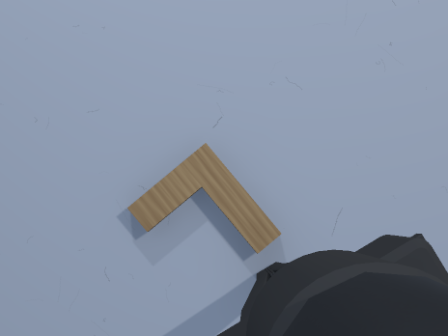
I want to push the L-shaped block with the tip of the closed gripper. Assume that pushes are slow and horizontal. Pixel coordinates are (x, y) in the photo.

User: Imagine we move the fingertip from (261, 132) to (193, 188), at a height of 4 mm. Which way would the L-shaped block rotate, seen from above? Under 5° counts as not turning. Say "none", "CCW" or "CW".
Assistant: CCW
